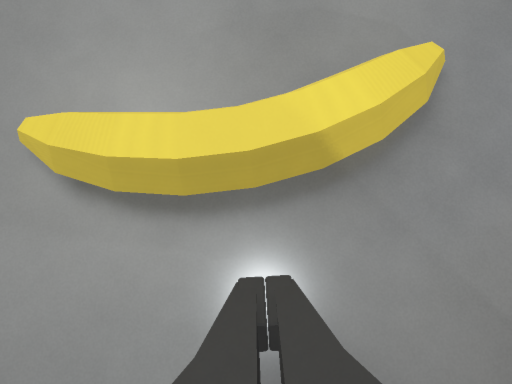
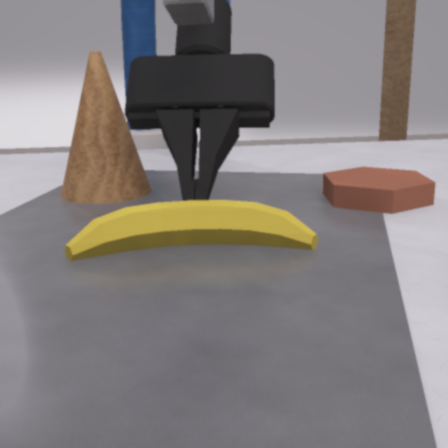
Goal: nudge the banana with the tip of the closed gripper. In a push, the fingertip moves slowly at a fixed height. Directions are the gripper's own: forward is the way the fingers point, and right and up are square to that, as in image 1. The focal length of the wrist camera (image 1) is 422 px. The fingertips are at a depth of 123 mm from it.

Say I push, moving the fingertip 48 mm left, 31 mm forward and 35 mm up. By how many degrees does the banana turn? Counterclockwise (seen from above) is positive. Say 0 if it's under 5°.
-13

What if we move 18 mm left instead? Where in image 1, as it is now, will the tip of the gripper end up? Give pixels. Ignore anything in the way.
(201, 292)
